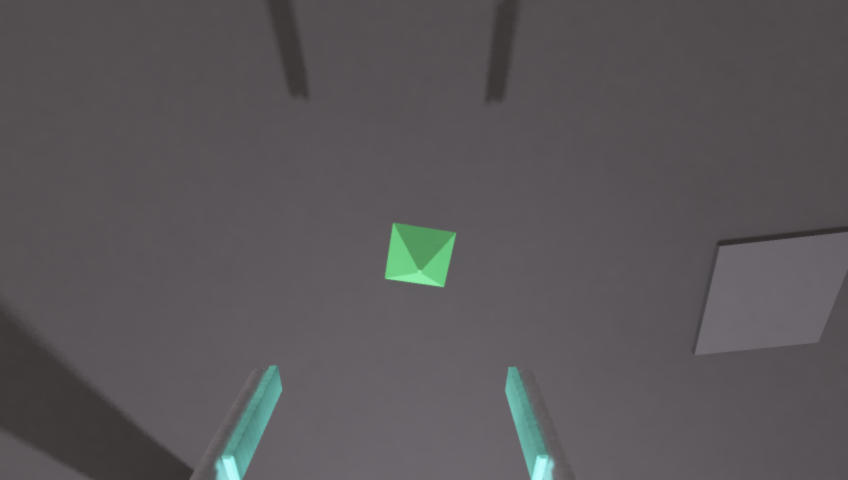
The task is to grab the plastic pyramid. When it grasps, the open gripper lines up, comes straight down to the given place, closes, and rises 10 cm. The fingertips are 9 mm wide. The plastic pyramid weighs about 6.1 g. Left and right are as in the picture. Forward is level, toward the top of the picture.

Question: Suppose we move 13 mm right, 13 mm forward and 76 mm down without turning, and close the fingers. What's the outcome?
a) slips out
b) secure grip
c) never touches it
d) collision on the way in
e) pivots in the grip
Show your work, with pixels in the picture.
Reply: Open fingertips: (360, 235) and (499, 237)
Their height above the table: 16 mm
Way in: clear.
Between the pads: nothing. They close 11 mm short of it.
Answer: c

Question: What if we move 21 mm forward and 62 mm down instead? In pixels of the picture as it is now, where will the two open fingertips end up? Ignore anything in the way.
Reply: (323, 230) and (477, 232)

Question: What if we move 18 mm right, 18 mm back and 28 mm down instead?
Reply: (360, 357) and (530, 358)
